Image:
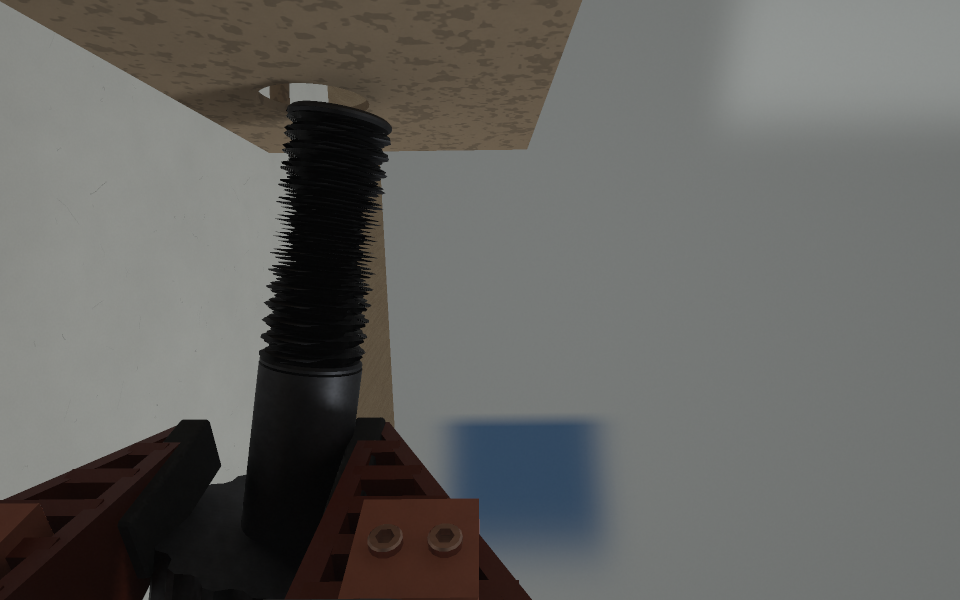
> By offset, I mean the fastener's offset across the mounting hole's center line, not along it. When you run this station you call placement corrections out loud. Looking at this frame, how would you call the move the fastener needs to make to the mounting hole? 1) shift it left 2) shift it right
1
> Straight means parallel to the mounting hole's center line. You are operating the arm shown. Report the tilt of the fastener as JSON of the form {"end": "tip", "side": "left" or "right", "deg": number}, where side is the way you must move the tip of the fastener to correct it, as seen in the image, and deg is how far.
{"end": "tip", "side": "left", "deg": 8}
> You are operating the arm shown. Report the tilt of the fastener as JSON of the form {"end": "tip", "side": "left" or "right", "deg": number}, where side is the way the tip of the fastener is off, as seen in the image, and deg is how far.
{"end": "tip", "side": "right", "deg": 8}
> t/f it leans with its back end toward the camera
false
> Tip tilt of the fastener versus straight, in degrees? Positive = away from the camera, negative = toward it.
-4°
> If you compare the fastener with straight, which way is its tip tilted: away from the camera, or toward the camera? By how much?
Toward the camera, 4 degrees
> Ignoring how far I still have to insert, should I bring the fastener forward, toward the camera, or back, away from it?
I should bring it back.
